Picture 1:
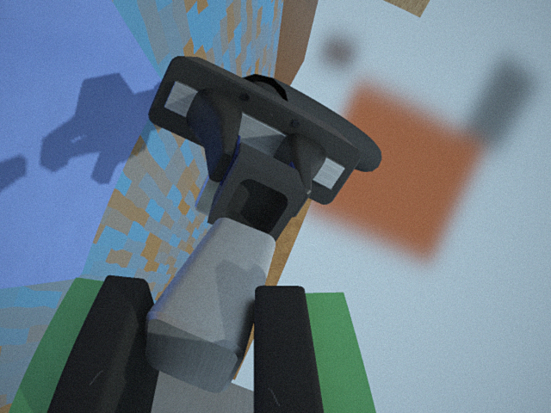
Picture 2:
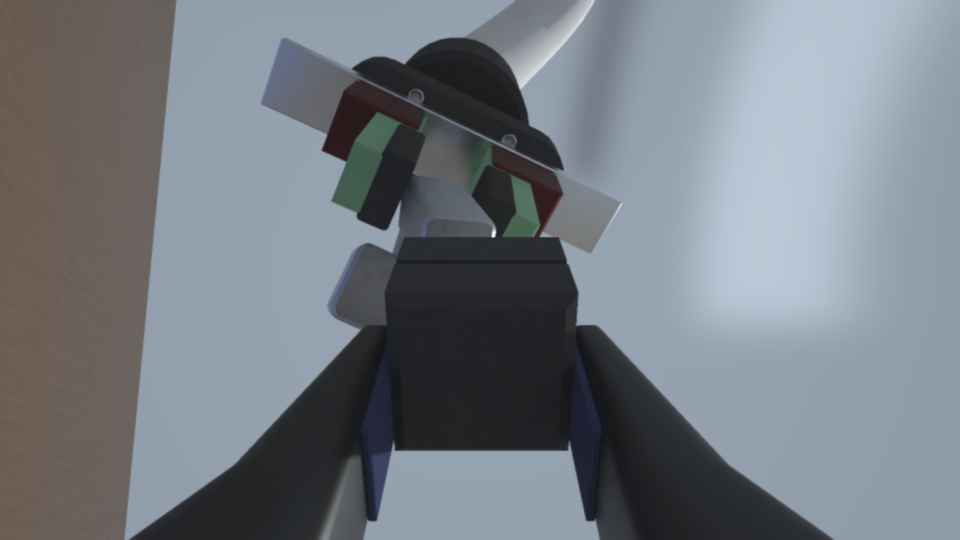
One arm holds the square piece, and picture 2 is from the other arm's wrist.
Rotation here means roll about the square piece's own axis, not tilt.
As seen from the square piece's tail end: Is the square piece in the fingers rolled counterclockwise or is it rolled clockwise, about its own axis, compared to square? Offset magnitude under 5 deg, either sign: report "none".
clockwise

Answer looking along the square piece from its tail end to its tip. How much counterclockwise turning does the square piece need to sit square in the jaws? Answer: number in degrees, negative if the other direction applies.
+17

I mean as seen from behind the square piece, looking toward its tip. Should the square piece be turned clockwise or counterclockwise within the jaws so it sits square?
counterclockwise

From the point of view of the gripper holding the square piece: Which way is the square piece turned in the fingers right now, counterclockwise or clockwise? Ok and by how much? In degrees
17 deg clockwise
